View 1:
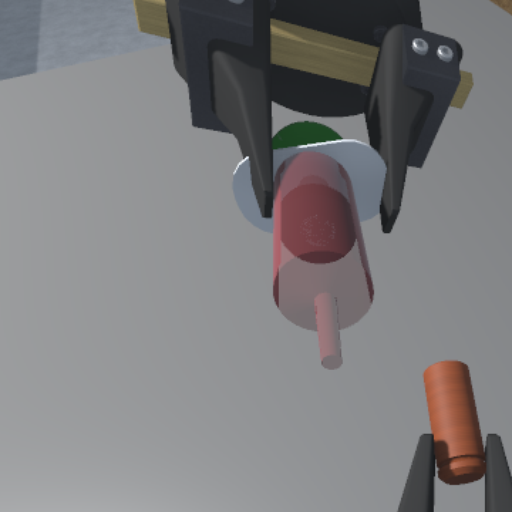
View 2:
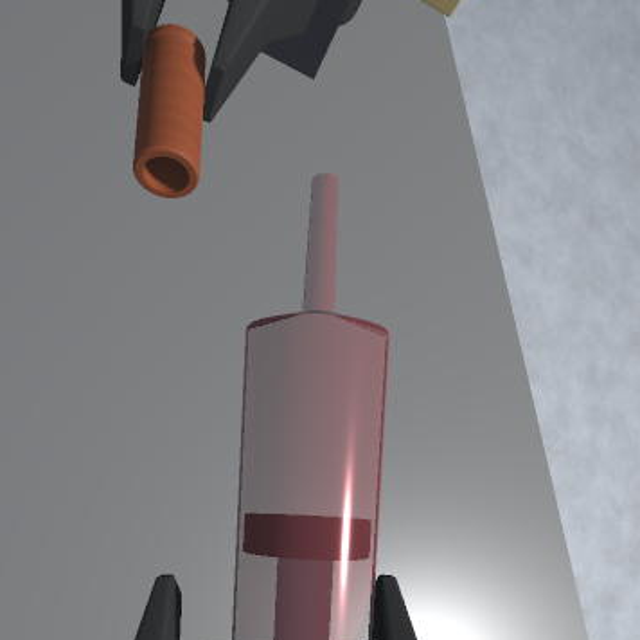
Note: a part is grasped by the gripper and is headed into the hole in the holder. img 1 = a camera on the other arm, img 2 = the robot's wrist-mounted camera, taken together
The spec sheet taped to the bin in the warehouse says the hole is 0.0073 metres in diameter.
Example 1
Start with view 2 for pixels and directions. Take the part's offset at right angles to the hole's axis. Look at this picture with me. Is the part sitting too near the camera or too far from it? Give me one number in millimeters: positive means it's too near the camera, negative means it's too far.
+2 mm

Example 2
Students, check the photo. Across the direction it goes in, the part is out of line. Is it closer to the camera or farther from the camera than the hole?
Closer

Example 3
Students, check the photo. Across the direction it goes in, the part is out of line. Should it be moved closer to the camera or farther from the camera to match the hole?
Farther

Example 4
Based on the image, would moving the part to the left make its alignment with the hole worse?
No

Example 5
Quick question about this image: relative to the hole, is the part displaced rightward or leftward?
It's displaced rightward.

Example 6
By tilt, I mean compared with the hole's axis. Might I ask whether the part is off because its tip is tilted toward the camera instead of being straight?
Yes
